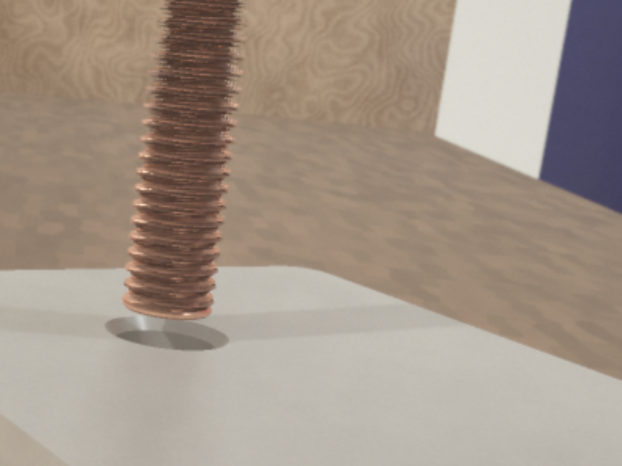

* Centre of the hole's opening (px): [166, 332]
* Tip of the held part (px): [166, 309]
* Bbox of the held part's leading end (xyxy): [124, 298, 208, 320]
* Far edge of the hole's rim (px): [168, 320]
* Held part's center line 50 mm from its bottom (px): [202, 10]
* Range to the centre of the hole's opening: 23.1 cm
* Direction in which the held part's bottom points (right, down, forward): [-0.09, 0.97, 0.23]
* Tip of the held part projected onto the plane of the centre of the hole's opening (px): [163, 332]
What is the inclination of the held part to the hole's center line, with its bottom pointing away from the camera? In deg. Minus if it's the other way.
0
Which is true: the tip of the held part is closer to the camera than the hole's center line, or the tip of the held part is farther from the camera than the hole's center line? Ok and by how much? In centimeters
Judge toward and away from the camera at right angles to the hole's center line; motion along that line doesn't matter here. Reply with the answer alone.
Farther, 0.02 cm
